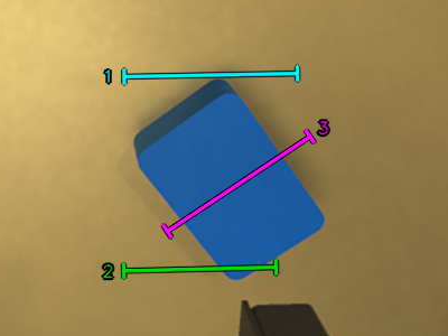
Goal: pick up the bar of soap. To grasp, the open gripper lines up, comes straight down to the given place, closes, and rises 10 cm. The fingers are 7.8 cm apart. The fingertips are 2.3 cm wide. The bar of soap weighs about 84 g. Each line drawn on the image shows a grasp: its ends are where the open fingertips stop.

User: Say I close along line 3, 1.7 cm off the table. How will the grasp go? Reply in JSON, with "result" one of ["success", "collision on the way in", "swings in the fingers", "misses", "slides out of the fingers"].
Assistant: {"result": "success"}
